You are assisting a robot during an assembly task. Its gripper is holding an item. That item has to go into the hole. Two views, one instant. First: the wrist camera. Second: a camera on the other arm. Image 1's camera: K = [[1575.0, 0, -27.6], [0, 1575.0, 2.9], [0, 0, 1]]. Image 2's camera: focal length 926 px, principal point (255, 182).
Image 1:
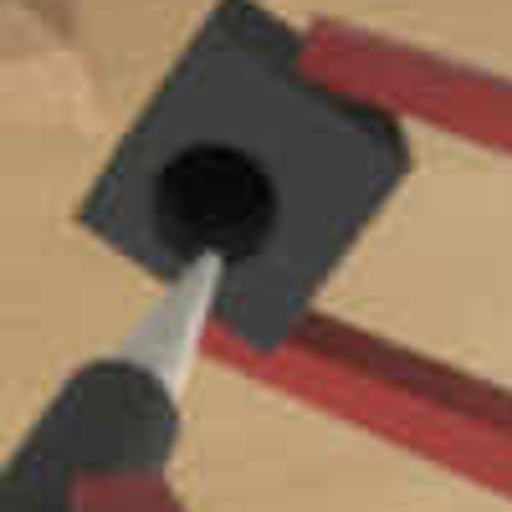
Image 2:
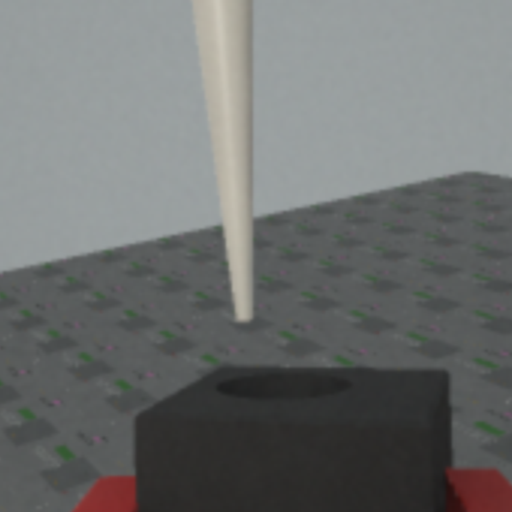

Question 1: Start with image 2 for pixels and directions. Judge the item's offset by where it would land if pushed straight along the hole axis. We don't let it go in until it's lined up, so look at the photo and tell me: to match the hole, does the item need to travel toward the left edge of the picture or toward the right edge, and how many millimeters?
Toward the right edge, 4.0 mm
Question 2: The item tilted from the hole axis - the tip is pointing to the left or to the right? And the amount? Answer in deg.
2° right
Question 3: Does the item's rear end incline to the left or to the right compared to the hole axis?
Left
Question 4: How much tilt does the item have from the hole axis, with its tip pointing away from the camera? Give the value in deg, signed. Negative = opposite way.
-5
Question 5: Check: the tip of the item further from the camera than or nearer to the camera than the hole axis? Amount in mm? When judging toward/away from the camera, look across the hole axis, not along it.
1.7 mm nearer
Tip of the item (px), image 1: (211, 260)
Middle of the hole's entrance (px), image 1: (213, 206)
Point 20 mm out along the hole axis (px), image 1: (201, 251)
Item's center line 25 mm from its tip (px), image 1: (169, 331)
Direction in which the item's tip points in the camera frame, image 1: [0.30, -0.12, 0.95]
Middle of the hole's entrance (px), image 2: (283, 385)
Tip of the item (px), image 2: (244, 320)
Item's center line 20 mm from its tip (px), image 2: (231, 138)
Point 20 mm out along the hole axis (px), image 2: (277, 203)
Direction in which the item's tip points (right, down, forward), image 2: [0.07, 0.99, -0.12]
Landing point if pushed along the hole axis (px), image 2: (246, 389)
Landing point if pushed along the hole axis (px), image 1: (215, 243)
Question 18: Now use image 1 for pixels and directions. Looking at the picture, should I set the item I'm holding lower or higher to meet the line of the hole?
higher
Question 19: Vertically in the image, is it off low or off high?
Low
